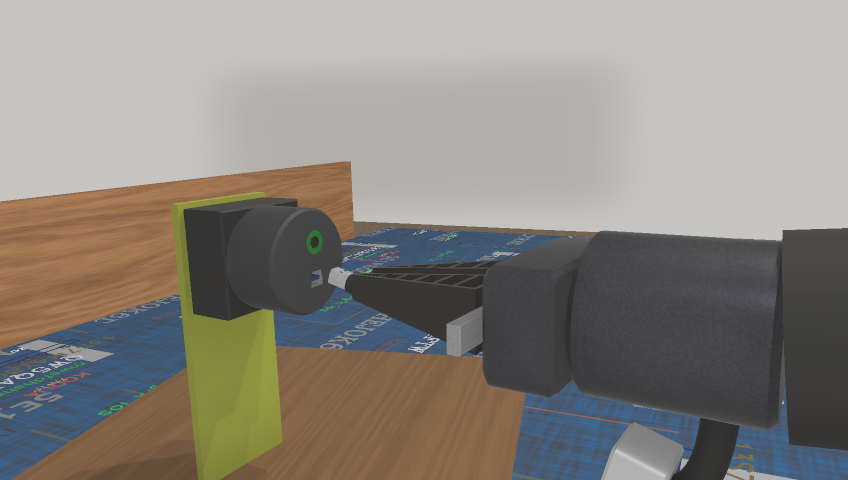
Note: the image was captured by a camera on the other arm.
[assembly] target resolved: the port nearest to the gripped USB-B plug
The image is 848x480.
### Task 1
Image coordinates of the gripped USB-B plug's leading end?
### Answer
(333, 274)
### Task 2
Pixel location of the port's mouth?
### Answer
(316, 278)
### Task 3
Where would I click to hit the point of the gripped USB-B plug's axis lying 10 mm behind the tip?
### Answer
(348, 280)
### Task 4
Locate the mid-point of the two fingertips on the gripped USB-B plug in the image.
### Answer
(364, 282)
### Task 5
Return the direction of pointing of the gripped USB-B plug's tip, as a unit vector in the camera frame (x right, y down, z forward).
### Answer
[-0.86, -0.31, 0.40]
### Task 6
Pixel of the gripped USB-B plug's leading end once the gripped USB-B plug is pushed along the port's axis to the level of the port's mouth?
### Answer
(319, 272)
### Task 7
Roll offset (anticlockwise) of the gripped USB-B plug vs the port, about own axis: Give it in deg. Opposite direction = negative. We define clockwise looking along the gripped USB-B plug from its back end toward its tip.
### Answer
-1
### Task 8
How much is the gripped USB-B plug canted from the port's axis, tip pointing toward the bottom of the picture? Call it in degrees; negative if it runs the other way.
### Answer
-13
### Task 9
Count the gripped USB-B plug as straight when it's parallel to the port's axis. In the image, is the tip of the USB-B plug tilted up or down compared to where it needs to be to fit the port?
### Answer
up
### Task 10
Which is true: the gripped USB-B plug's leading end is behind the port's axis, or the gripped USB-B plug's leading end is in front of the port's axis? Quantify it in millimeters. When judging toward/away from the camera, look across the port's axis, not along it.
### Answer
behind, 1.2 mm
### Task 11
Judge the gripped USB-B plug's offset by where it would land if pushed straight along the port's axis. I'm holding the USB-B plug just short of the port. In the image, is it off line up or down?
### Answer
up
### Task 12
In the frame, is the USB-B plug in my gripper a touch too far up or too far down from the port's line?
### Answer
up
